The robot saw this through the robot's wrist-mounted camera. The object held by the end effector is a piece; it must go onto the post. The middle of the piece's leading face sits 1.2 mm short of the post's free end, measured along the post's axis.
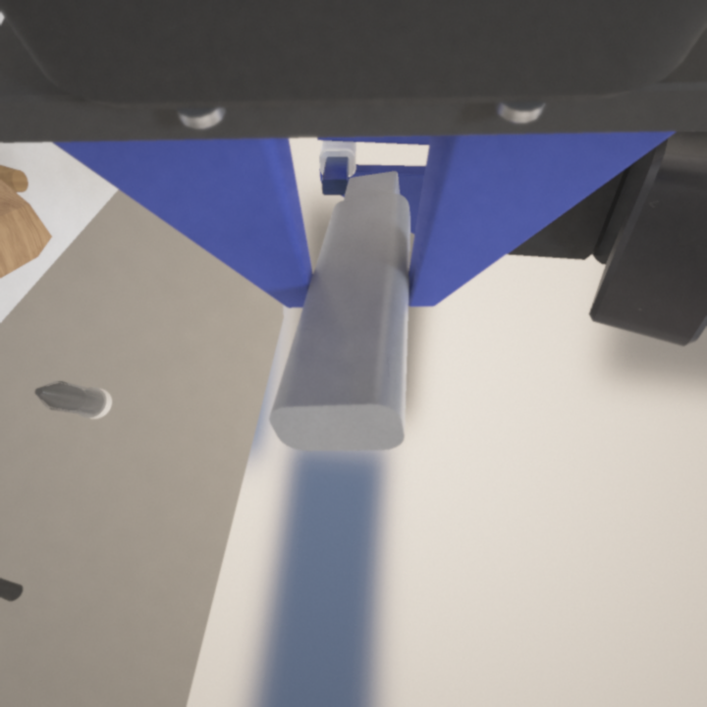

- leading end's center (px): (375, 192)
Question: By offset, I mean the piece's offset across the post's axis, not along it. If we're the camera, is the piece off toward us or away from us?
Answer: away from us
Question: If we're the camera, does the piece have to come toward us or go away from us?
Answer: toward us
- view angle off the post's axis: 19 degrees
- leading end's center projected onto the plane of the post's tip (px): (375, 191)
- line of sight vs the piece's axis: 24 degrees
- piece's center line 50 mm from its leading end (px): (359, 288)
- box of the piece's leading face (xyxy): [348, 170, 401, 213]
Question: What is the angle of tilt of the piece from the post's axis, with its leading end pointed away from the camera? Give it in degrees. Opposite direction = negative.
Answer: -4
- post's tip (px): (334, 187)
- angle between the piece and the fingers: 68 degrees
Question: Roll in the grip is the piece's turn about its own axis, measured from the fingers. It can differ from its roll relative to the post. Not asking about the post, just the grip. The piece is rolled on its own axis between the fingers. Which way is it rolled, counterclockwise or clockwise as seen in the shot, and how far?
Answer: Counterclockwise, 10°
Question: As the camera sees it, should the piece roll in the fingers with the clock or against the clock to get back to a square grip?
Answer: with the clock
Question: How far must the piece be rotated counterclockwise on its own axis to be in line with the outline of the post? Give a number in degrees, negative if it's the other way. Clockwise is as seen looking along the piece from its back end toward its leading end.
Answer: -10
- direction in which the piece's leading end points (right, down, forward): [0.11, -0.70, 0.70]
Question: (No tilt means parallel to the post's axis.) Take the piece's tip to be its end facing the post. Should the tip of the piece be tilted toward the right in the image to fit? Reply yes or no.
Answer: no
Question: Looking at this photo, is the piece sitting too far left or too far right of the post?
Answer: It's sitting too far right.
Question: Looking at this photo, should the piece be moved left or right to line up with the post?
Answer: It should be moved left.
